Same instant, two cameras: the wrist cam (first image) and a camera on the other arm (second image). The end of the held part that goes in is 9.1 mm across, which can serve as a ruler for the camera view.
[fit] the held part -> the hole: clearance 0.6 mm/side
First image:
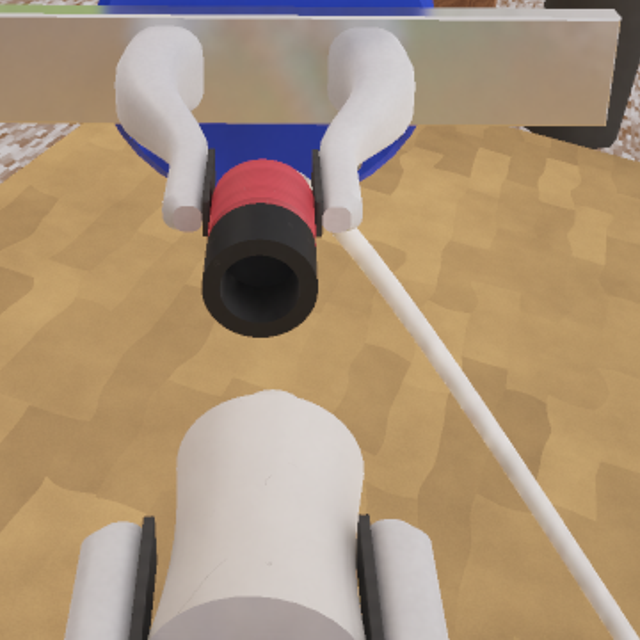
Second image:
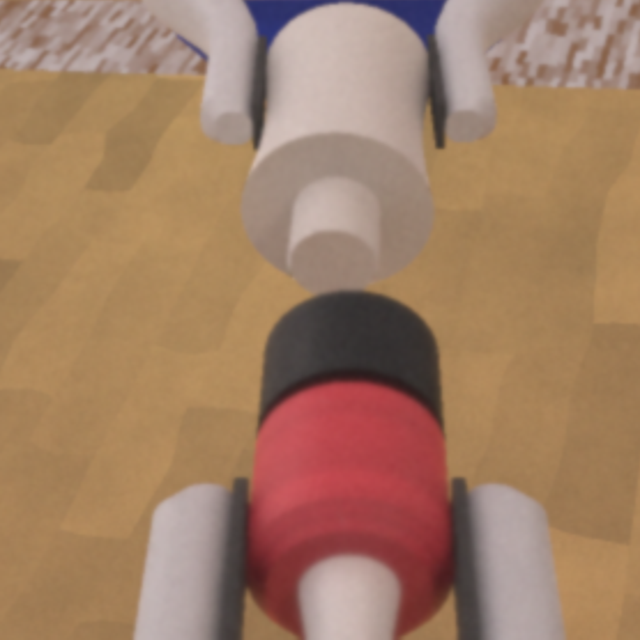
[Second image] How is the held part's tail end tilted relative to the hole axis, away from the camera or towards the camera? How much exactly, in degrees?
Towards, 2°
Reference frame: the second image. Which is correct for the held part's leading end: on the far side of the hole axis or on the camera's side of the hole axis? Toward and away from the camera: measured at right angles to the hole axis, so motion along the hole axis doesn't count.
Far side
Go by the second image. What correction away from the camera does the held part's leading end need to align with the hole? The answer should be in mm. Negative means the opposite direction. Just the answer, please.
-5.0
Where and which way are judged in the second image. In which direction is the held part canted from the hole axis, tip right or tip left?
Left
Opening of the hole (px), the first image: (259, 289)
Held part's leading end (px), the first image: (273, 420)
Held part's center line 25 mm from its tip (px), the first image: (261, 590)
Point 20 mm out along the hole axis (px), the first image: (256, 388)
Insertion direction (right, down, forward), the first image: [0.00, -0.41, 0.91]
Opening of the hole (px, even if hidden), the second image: (351, 360)
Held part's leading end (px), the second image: (332, 264)
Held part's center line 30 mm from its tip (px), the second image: (346, 100)
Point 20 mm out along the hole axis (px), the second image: (352, 221)
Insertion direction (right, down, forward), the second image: [-0.01, 0.43, -0.90]
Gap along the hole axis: 19.5 mm
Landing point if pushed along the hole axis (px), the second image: (328, 403)
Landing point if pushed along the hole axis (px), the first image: (274, 321)
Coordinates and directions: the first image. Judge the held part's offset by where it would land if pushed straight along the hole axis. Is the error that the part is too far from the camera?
Yes
